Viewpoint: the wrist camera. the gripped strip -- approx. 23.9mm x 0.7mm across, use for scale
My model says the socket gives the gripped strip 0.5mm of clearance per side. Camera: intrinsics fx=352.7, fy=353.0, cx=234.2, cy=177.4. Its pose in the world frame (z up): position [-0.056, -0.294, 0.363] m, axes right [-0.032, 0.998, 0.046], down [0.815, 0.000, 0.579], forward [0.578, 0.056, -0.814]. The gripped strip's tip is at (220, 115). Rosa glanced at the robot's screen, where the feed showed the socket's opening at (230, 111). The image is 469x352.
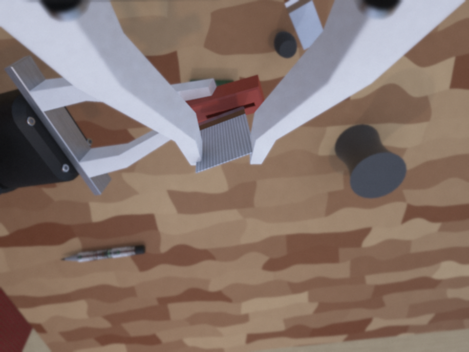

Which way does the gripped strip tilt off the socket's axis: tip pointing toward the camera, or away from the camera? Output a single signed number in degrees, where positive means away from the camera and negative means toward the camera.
7.2
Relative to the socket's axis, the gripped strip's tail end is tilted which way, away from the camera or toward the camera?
Toward
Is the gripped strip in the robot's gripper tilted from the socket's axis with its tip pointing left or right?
Left
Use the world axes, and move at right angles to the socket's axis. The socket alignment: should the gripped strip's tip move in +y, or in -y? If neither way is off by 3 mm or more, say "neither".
+y
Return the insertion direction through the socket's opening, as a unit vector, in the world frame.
[-0.04, 0.08, -1.00]
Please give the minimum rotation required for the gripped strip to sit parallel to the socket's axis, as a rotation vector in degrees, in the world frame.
[5, 7, 0]
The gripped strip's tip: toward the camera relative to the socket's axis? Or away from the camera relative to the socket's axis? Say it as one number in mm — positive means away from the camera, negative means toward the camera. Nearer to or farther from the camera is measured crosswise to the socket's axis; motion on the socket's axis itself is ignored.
2.0
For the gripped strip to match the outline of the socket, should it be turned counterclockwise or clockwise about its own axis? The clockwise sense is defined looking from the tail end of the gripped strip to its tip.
Clockwise
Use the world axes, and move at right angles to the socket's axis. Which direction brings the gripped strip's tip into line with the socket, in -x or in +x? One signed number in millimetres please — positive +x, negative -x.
-1.7
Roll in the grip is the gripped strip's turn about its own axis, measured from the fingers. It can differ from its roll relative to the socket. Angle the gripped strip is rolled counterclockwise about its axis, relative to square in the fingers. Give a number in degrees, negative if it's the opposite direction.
20.1
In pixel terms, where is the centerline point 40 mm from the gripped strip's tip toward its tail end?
(224, 151)
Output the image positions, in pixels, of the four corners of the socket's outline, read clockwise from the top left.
(205, 115), (254, 102), (255, 105), (207, 119)
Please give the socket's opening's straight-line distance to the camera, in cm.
17.7 cm
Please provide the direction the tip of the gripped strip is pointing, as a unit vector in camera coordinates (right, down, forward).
[-0.07, -0.51, 0.86]
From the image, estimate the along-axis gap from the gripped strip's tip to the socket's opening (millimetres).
1.7 mm
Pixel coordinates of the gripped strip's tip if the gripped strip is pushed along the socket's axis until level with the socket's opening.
(221, 113)
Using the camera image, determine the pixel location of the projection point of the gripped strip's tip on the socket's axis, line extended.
(230, 112)
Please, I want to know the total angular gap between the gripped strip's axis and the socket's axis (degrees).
8.6°
